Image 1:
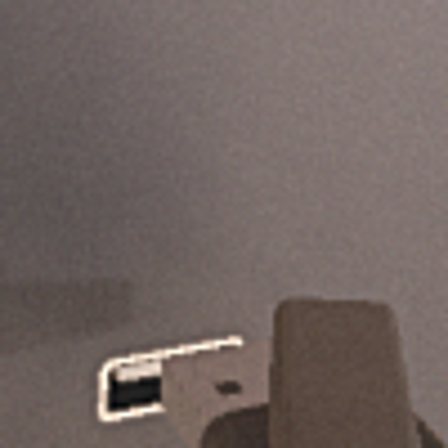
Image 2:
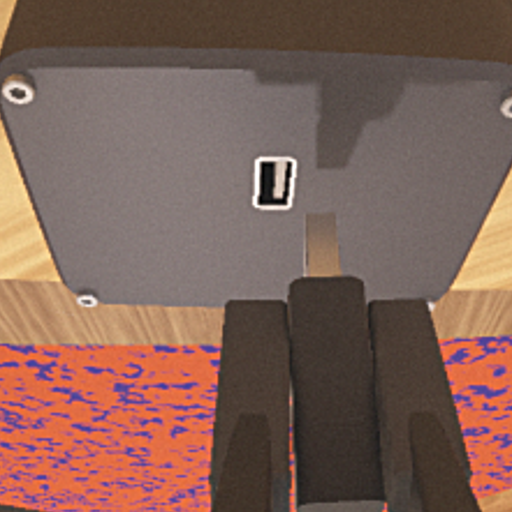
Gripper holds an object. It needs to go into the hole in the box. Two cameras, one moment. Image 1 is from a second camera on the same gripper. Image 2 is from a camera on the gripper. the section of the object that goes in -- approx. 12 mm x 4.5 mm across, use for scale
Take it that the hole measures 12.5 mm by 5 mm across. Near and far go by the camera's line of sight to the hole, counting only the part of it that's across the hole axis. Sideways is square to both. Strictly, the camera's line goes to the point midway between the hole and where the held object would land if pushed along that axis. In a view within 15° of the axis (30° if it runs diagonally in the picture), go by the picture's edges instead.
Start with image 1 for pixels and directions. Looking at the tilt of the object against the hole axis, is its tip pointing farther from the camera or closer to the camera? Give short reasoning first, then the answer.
Tip at [229, 369]
10 mm back along its center line: [282, 436]
If it were straight, that would be at [291, 436]
The difference has a component of 5.9 px closer to the camera
At about 9.12 px/mm, that's 5.9 / 9.12 = 0.6 mm
Its rear end leans asin(0.6 / 10) = 3° that way, so its tip points farther from the camera
Final answer: Farther

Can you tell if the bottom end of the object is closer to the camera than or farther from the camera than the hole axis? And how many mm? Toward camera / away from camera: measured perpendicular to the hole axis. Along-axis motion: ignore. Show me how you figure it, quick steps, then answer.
Image 1: tip at [229, 369], hole at [171, 378]
Image 2: tip at [318, 236], hole at [274, 184]
Let g be the gap along the axis, d the offset away from image 1's camera, and s the offset to the right in image 1
s ≈ 4.1 mm
In image 1 it looks 2.5 mm out along the axis: 0.67 g + 0.74 d - 0.02 s = 2.5
In image 2 it looks 6.6 mm across the axis (right is positive): -0.81 d + 0.59 s = 6.6
Solving: g = 9.6 mm, d = -5.2 mm
Final answer: Closer, 5.2 mm

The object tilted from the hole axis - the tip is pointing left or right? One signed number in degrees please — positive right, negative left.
3

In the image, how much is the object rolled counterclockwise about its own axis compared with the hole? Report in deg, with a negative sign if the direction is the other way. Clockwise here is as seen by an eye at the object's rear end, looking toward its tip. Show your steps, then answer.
Across its tip, its midline runs from [159, 382] to [297, 356]
Matched to the hole, that would run from [160, 379] to [297, 359]
So it's rolled about 3° counterclockwise
Final answer: 3
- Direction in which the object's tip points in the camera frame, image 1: [-0.39, -0.45, 0.80]
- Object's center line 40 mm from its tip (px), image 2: [337, 494]
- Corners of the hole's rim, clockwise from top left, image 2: [259, 159], [293, 160], [287, 206], [257, 205]
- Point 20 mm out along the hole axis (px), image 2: [274, 297]
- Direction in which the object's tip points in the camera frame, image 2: [-0.03, -0.80, 0.61]
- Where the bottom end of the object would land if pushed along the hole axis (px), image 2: [316, 185]
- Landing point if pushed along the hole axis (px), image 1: [177, 312]

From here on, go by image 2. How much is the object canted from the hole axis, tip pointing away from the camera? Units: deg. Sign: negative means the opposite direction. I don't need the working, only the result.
4
